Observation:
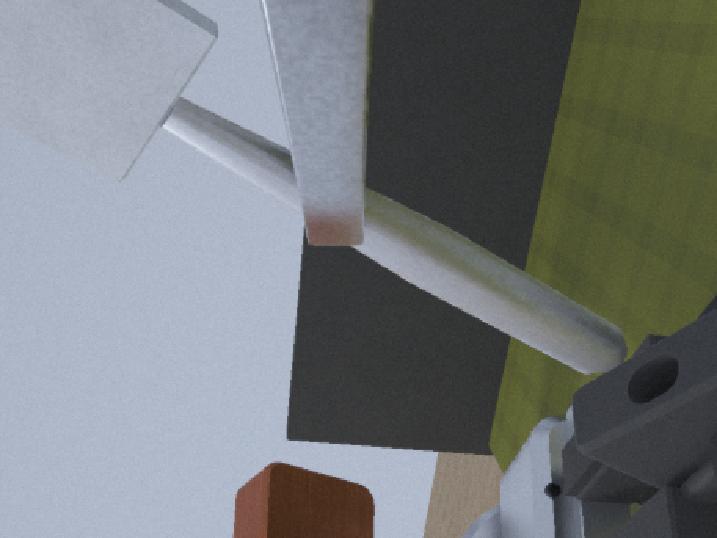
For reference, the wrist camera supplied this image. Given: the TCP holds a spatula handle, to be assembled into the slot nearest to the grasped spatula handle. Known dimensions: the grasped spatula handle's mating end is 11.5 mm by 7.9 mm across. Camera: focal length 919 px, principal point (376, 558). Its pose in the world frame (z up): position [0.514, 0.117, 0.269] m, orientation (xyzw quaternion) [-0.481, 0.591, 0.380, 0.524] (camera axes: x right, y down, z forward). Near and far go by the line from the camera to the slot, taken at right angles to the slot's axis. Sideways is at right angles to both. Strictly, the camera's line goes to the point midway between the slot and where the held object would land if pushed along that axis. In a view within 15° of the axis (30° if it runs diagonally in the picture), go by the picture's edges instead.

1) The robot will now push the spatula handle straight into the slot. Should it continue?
Yes. It's lined up and straight, so slide it straight in.
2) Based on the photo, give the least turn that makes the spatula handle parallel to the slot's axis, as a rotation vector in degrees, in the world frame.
[0, 0, 0]
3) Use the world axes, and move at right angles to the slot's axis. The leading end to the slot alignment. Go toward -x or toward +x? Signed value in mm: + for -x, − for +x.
0.0
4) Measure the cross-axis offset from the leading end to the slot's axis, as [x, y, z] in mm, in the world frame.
[0.0, 0.0, 0.0]
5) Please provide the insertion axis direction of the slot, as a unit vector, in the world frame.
[-0.08, 0.46, -0.89]
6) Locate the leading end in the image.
(613, 357)
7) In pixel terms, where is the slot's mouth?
(652, 379)
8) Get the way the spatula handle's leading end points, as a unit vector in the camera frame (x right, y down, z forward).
[0.79, 0.24, 0.56]
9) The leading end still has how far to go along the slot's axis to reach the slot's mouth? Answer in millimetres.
12.4 mm
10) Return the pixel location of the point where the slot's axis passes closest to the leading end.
(613, 357)
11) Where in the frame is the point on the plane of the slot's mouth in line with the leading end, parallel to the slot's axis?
(652, 379)
